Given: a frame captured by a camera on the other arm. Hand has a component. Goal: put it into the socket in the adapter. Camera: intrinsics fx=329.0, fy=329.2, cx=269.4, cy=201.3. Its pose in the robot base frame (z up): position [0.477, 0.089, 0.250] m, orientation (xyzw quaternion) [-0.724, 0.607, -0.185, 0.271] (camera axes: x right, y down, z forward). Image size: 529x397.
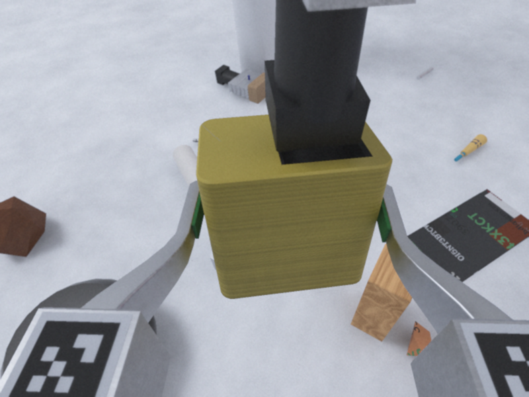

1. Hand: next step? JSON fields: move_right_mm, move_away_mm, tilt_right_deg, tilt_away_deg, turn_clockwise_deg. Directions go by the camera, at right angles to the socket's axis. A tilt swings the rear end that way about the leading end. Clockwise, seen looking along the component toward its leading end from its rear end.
{"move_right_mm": 2.0, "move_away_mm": 0.4, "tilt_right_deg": -2, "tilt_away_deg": 9, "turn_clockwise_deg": 0}

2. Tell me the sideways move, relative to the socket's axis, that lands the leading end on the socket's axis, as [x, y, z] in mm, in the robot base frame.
[0.6, -2.0, -0.1]

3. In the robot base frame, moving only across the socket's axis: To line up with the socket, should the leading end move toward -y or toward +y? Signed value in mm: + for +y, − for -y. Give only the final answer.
-2

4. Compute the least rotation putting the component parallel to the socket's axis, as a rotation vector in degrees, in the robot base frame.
[-2, 9, 0]

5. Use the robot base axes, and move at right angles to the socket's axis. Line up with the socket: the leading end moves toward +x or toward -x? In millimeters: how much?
+x, 1 mm

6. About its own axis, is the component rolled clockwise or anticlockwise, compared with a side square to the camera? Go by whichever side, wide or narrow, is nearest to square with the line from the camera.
Anticlockwise

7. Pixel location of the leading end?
[309, 123]

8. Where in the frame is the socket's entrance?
[316, 137]

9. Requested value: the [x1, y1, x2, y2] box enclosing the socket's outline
[273, 116, 367, 162]

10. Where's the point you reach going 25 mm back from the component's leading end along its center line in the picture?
[320, 5]

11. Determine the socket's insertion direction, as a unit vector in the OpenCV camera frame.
[0.02, 0.75, 0.66]

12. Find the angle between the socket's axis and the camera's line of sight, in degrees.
60°

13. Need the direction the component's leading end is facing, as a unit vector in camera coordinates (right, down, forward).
[0.02, 0.63, 0.77]

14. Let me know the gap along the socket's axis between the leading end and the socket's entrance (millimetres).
4 mm

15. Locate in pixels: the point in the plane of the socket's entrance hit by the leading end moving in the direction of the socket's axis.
[308, 137]
